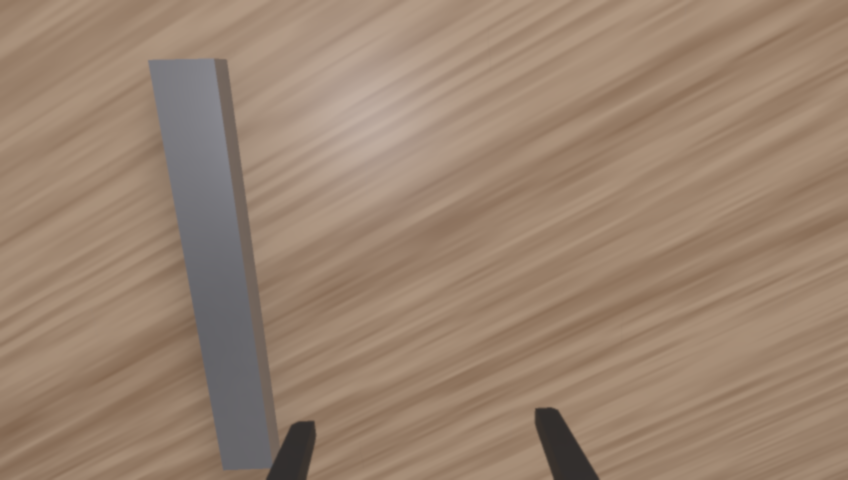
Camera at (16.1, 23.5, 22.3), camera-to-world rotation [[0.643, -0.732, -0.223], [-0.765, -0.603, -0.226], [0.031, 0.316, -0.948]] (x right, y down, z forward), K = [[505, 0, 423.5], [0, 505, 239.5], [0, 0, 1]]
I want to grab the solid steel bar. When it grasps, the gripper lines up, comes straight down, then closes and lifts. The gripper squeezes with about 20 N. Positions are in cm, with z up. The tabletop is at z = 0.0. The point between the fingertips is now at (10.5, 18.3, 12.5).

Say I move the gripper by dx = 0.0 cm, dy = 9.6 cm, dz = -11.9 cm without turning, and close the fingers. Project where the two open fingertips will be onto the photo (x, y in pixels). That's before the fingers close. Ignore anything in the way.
(174, 113) and (298, 108)

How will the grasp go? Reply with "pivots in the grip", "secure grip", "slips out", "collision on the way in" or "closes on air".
collision on the way in
